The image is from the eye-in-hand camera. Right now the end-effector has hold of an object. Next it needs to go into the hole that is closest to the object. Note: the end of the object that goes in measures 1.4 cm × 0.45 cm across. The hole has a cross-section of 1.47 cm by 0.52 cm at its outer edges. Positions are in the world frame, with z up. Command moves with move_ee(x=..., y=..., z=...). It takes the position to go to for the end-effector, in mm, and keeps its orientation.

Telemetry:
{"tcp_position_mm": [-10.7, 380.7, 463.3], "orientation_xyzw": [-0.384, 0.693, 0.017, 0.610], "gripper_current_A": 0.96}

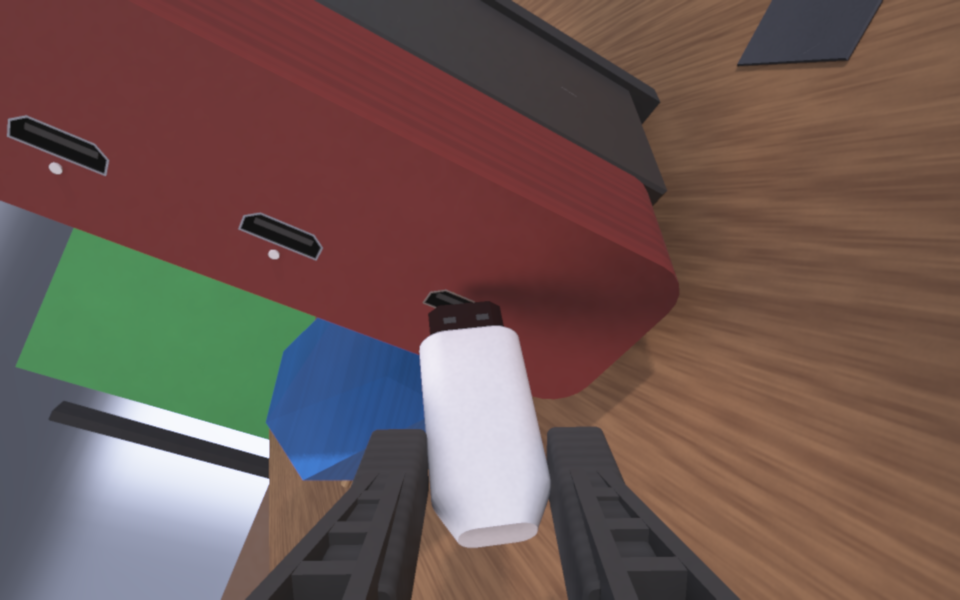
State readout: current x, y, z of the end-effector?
[-10.7, 380.7, 463.3]

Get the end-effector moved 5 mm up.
move_ee(x=-10.7, y=380.7, z=468.3)
